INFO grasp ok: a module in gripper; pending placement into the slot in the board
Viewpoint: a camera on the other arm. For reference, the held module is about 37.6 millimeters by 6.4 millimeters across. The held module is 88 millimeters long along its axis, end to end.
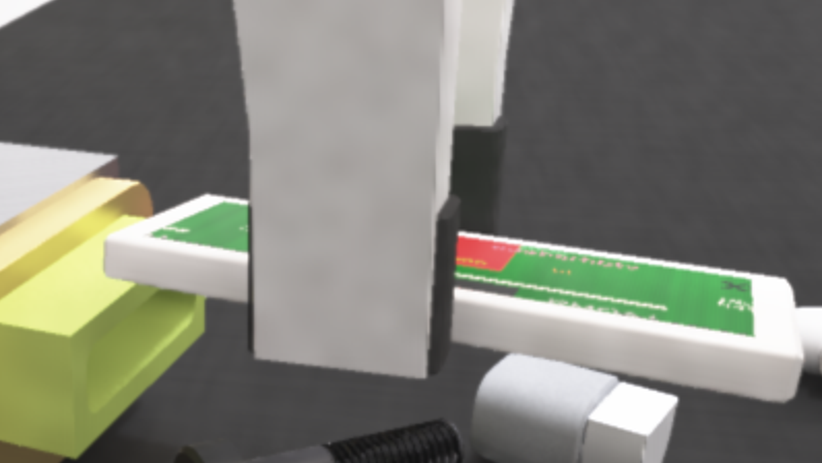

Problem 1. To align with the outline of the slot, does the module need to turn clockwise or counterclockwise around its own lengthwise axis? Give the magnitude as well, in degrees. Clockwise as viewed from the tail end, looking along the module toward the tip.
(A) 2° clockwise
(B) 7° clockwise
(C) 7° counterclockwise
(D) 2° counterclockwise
C
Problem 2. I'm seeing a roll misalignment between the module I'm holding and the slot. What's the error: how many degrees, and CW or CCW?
7° CW
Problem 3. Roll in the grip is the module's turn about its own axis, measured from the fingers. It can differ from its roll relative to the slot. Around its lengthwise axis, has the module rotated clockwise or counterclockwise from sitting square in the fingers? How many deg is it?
Clockwise, 5°
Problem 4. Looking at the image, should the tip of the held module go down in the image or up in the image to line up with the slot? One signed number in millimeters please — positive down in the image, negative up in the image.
17
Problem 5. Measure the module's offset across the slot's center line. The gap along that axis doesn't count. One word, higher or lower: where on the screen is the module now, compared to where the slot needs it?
higher
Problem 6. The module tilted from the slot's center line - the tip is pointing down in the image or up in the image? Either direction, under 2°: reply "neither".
neither
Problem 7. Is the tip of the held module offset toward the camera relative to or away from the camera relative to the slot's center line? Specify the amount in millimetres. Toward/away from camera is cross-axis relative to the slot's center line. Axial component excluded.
Toward, 13 mm
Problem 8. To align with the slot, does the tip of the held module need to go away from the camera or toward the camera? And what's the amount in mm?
Away, 13 mm
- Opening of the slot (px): (146, 333)
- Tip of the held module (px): (155, 232)
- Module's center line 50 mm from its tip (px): (478, 285)
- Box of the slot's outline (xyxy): [85, 258, 195, 420]
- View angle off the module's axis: 66°
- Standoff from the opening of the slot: 4 mm
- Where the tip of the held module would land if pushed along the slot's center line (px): (131, 229)
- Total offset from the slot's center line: 21 mm
